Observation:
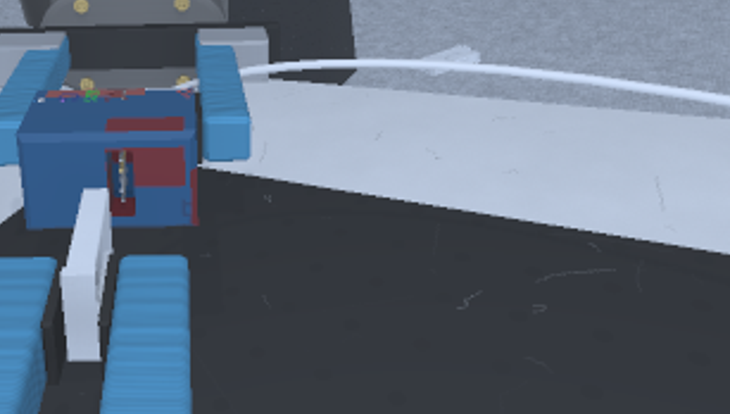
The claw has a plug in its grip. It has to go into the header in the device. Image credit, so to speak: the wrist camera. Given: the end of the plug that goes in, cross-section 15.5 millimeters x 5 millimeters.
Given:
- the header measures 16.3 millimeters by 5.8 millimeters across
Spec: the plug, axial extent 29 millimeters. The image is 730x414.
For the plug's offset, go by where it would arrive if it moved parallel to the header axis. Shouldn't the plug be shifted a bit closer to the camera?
Yes
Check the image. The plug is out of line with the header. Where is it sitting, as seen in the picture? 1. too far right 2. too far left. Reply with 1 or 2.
2
